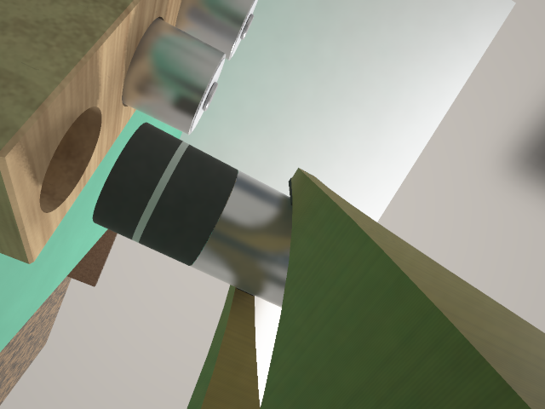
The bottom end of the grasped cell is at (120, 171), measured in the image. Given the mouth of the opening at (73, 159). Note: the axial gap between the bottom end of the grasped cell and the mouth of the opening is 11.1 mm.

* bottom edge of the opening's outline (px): (47, 212)
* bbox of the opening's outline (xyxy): [39, 106, 101, 212]
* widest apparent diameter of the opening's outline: 118 px
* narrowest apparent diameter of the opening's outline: 35 px
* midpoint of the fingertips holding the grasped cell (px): (272, 223)
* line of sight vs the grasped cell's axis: 82 deg
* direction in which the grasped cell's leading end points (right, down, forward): [-0.87, -0.45, -0.21]
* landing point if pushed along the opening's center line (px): (73, 150)
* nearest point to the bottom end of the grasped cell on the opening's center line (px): (119, 180)
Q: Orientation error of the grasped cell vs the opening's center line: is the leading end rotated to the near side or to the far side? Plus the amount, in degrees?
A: near side, 2 deg
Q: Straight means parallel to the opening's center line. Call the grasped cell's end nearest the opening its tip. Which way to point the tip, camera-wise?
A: Away from the camera.
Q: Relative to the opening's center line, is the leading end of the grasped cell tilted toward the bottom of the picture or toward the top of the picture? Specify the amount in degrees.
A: up, 2 deg
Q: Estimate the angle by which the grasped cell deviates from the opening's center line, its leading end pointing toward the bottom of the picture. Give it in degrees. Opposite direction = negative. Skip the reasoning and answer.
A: -2
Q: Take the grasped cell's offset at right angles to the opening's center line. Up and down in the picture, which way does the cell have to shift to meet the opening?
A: Down
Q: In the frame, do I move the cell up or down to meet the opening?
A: down
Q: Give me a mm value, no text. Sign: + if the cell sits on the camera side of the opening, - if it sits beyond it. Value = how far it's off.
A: 3
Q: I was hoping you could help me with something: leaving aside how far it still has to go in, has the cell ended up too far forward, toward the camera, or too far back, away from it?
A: forward
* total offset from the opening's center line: 4 mm
